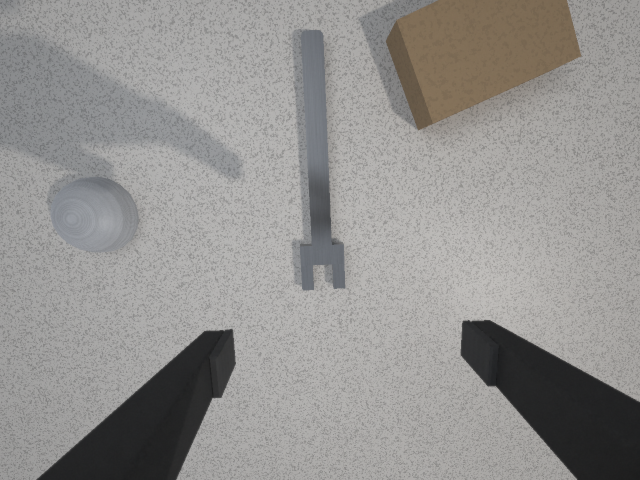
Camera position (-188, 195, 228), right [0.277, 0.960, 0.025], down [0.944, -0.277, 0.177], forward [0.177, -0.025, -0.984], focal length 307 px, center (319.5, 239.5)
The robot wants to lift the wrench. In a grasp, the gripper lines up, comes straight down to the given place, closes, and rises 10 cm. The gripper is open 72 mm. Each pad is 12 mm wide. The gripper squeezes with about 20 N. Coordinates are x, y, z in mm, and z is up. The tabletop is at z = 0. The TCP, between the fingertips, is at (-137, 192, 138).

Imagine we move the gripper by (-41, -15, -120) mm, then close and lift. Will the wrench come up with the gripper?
No.

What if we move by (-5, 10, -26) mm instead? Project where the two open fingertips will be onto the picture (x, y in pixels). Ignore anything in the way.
(270, 293) and (450, 287)

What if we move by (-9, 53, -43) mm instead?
(366, 245) and (526, 240)

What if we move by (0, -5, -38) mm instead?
(244, 304) and (407, 298)

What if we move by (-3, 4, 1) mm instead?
(244, 337) and (474, 328)

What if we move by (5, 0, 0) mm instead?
(239, 360) and (463, 351)

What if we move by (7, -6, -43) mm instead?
(251, 314) and (406, 309)

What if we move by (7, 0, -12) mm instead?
(249, 345) and (448, 338)

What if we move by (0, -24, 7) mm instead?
(153, 379) and (394, 369)
